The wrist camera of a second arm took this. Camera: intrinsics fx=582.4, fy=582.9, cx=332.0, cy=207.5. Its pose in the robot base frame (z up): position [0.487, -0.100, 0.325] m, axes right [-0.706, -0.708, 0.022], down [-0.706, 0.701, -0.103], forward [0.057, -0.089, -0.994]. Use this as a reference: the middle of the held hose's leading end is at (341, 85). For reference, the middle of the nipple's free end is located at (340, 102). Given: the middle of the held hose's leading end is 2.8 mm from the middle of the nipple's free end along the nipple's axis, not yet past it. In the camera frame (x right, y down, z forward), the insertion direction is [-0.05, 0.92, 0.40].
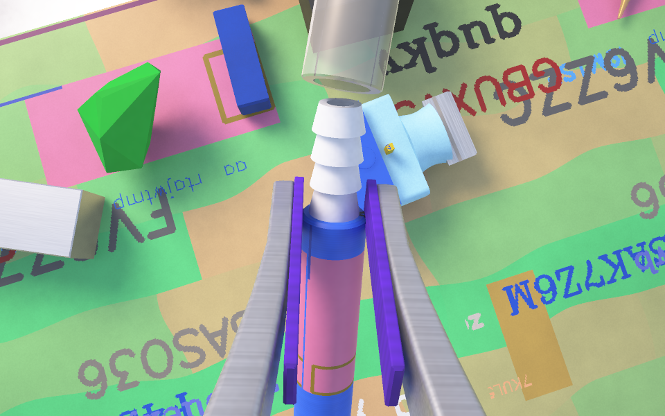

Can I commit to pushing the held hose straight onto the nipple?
No. Tilt the held hose's back end 6.8 deg to the left and 20.0 deg toward the viewer, pivoting on its leading end. Then guide it straight on.
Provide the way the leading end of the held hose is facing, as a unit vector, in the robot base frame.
[-0.57, 0.81, -0.17]
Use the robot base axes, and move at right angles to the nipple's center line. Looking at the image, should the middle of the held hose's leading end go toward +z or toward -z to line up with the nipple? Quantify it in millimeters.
0 mm
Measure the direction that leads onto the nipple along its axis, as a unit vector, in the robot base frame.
[-0.59, 0.64, -0.49]
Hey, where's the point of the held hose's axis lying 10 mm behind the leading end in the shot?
(352, 22)
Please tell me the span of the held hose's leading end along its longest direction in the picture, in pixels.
82 px
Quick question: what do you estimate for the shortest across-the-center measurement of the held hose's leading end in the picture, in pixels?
12 px
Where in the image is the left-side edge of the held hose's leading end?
(301, 78)
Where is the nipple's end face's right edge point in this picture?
(361, 104)
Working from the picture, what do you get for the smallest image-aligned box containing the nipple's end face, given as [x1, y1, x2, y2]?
[319, 97, 361, 108]
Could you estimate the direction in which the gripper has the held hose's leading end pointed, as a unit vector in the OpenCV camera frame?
[-0.18, 0.98, 0.06]
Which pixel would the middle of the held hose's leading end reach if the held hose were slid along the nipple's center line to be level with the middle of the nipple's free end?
(340, 103)
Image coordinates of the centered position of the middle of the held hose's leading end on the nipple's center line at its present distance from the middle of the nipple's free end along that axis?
(341, 85)
